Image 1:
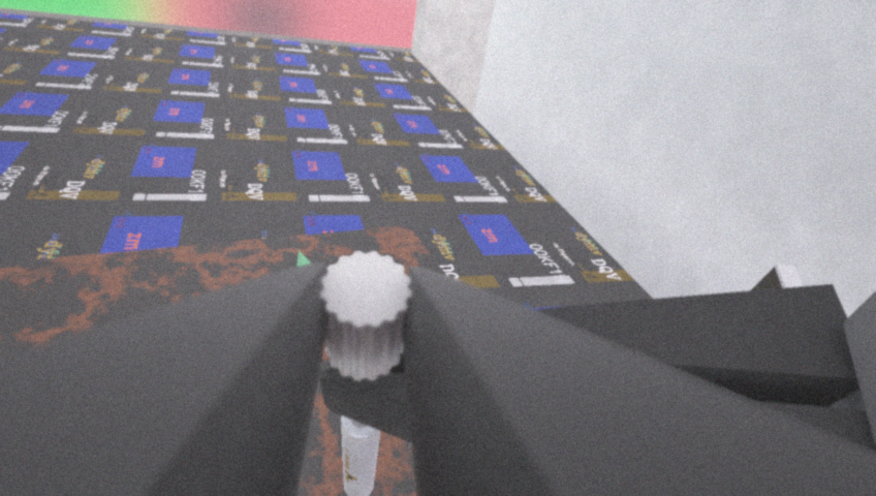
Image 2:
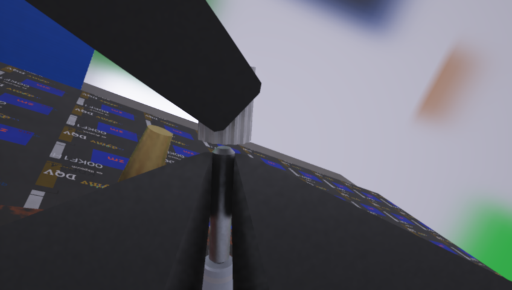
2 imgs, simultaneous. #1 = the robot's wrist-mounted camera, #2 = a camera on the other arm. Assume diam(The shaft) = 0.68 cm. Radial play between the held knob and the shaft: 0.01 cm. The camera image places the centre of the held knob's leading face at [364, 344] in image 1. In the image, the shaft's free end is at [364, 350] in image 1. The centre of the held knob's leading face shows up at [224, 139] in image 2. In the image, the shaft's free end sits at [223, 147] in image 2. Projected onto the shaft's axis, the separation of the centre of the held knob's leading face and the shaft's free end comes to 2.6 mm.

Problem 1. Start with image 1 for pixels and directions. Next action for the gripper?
It's lined up and straight, so guide it straight on.
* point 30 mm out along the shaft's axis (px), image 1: [368, 268]
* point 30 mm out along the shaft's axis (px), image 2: [228, 44]
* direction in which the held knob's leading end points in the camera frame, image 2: [-0.07, 0.98, 0.21]
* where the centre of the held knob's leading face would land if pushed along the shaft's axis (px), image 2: [224, 147]
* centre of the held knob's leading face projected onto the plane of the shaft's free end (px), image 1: [364, 350]
